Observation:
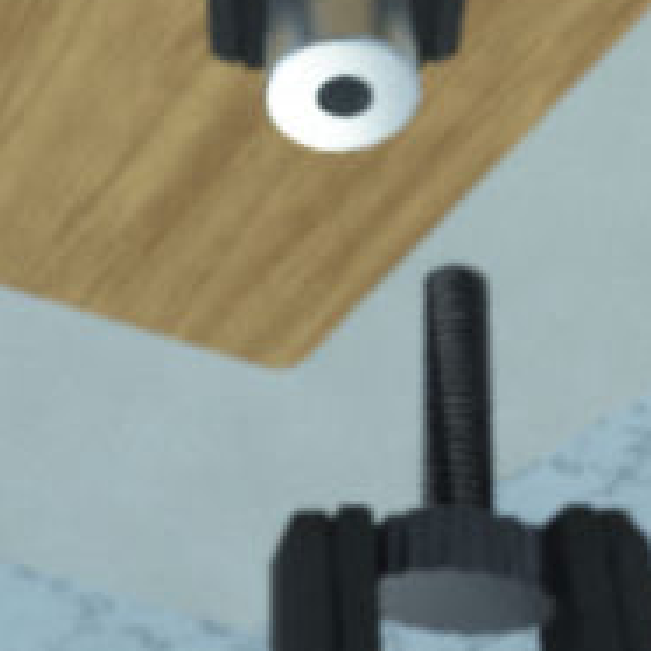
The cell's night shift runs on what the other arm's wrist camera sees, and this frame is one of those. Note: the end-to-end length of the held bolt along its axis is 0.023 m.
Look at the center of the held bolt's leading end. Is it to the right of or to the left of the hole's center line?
right

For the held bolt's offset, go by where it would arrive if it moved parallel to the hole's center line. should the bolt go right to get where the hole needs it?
no

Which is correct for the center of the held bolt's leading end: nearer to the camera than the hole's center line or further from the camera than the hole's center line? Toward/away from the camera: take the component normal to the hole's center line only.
further

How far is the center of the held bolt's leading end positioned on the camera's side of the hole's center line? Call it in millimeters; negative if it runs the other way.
-4.3

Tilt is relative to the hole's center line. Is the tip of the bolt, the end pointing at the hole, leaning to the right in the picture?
Yes

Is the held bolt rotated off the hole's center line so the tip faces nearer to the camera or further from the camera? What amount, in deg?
nearer, 5°

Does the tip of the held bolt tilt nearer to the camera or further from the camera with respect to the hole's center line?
nearer
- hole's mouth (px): [343, 97]
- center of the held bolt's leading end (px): [456, 280]
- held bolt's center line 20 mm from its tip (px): [458, 556]
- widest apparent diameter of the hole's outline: 63 px
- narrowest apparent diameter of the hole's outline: 45 px
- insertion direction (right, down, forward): [-0.02, -0.64, 0.76]
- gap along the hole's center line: 16.7 mm
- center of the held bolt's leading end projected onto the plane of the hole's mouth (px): [433, 123]
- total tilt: 8°
